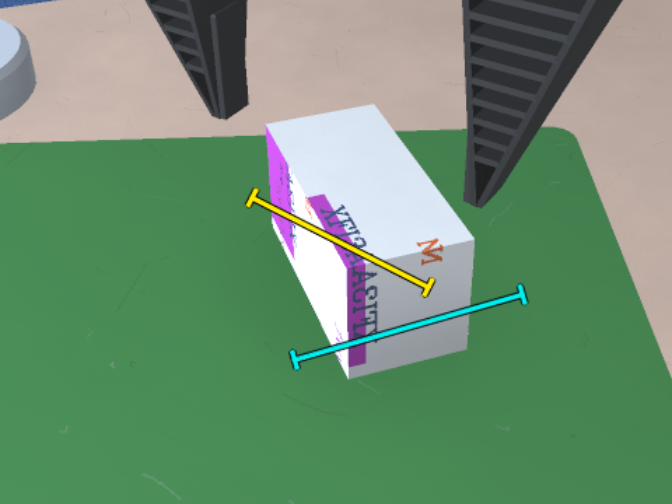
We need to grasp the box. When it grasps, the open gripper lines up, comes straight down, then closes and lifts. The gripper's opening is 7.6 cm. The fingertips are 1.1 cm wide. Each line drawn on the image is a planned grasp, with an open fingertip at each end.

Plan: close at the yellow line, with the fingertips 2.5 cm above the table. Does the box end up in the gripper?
No.
